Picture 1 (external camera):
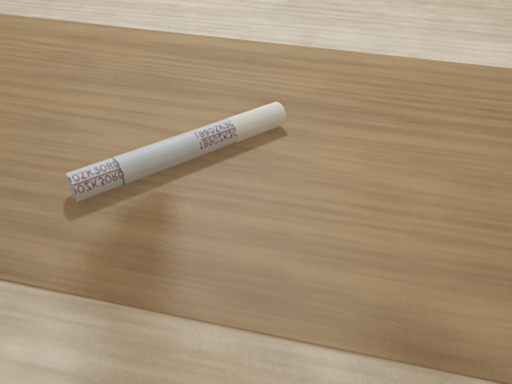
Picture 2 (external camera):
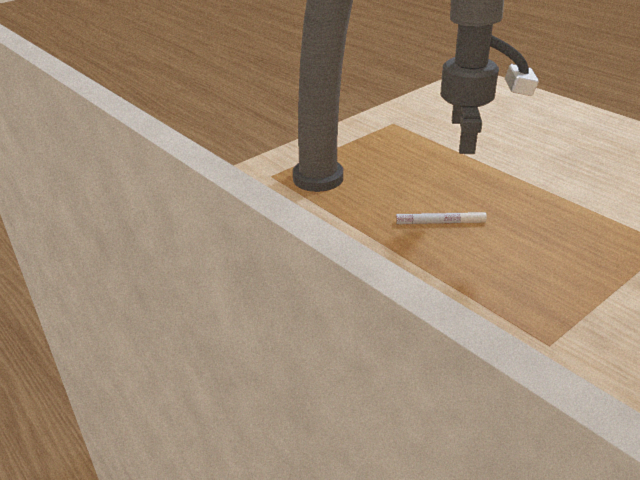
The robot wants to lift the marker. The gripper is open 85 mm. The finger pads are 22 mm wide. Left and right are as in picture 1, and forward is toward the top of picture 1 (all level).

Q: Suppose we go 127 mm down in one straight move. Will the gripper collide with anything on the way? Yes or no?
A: No
